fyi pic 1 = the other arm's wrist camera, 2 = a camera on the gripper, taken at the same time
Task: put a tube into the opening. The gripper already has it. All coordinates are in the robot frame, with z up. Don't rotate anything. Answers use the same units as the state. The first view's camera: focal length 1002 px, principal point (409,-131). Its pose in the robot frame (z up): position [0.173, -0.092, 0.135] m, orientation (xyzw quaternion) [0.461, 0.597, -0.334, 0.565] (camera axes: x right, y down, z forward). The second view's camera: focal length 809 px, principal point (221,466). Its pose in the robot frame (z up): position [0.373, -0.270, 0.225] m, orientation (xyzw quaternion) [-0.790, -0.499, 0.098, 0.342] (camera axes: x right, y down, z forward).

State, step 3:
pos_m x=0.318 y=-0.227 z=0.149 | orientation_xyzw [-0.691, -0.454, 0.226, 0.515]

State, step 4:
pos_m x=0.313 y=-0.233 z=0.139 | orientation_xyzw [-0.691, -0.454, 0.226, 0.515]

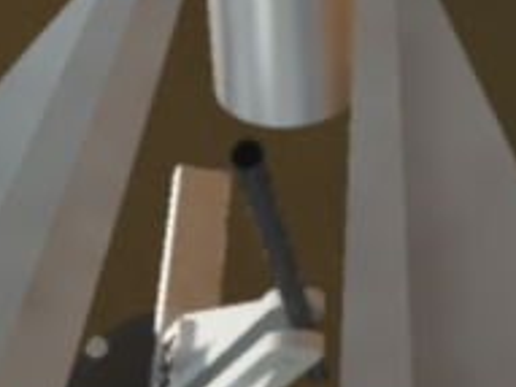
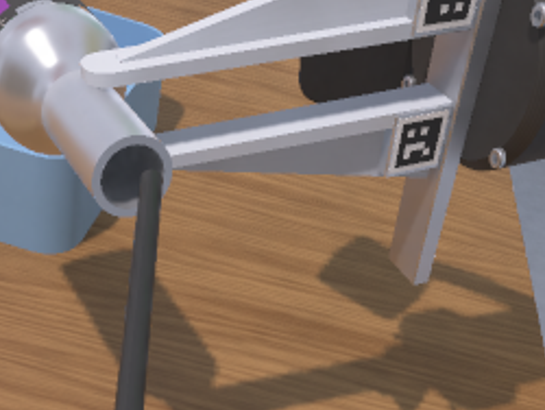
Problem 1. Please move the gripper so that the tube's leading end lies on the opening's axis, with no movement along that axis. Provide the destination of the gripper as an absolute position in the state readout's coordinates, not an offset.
x=0.313 y=-0.232 z=0.133

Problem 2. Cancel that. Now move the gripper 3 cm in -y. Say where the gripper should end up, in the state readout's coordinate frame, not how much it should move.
x=0.313 y=-0.263 z=0.139
